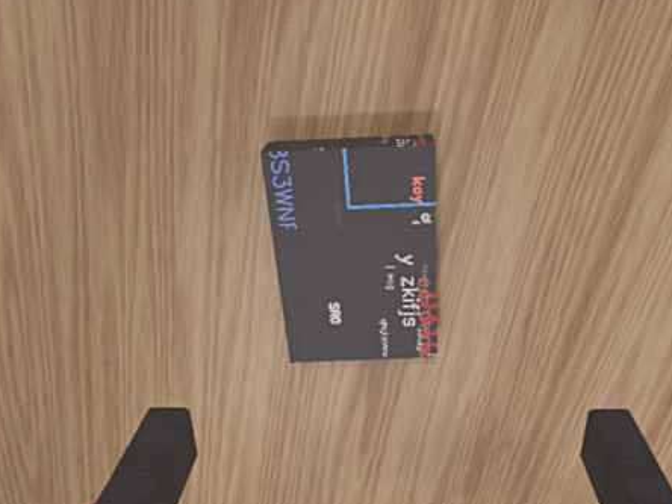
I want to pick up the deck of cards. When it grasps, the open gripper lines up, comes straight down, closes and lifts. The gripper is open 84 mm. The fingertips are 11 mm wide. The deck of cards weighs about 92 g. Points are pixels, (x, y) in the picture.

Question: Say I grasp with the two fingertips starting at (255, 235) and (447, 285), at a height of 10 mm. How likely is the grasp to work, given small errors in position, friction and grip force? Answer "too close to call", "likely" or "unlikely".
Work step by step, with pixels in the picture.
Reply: Way in: clear.
The fingers overlap it by 8 mm from their tips.
Width at the pads: 72 mm
Once gripped, the pads press on it about 15° from head-on.
Weight: about 92 g
Center of mass: (357, 255), 3 mm horizontally from the middle of where it's gripped
The pads can hold that.
Answer: likely
